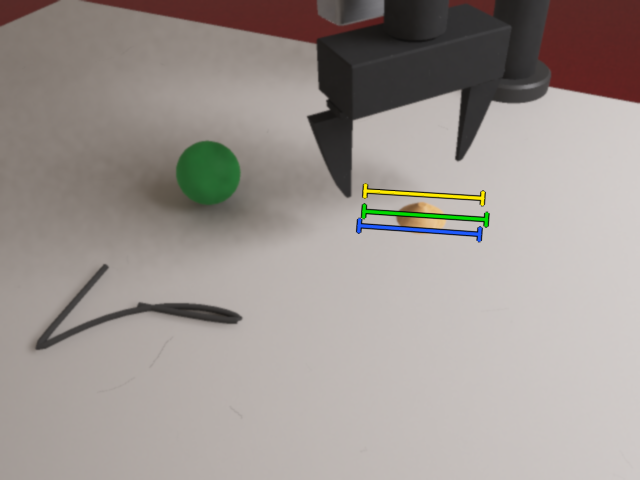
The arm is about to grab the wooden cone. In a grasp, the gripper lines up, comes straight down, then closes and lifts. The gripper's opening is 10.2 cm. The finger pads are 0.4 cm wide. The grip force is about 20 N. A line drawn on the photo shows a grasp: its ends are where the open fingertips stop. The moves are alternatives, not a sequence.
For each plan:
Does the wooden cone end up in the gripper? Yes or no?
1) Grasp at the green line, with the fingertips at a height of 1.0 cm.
No
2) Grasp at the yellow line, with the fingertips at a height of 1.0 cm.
No
